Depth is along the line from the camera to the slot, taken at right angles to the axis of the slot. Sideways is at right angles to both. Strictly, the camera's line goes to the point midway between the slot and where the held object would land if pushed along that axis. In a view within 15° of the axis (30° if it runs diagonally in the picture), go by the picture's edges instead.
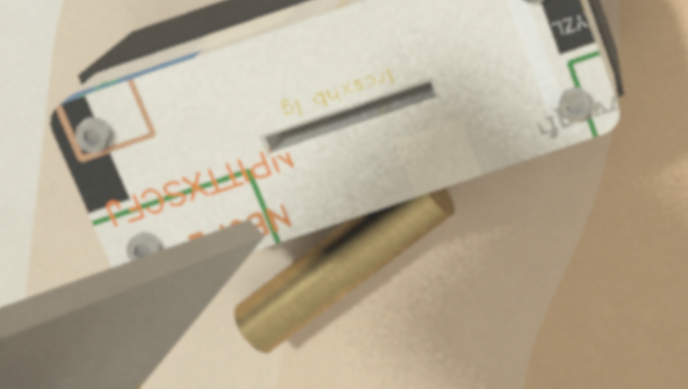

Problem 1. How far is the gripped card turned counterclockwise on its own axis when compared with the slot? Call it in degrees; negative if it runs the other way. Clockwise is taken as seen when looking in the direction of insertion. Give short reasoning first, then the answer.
Across its leading end, its midline runs from (168, 318) to (184, 335)
Matched to the slot, that would run from (173, 315) to (179, 339)
So it's rolled about 32° counterclockwise
=> 32
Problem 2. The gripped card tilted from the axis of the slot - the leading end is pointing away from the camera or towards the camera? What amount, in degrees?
away, 3°
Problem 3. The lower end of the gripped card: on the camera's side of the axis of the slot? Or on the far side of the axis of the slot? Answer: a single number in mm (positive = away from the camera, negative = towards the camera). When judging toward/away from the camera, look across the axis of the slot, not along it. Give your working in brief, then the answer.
Leading end at (176, 327), slot at (350, 118)
Gap along the axis ≈ 66.4 mm
Pushed straight in, it lands at (316, 91)
Its miss has a component of 8.5 px towards the camera
Scale that way ≈ 6.97 px/mm
Offset = 8.5 / 6.97 = 1.2 mm
=> -1.2
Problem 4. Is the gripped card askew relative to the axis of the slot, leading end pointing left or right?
right
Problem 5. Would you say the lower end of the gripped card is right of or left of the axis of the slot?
left
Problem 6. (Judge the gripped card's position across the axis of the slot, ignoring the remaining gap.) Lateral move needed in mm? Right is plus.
5.8 mm
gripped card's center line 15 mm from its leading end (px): (61, 379)
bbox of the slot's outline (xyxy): [264, 82, 436, 154]
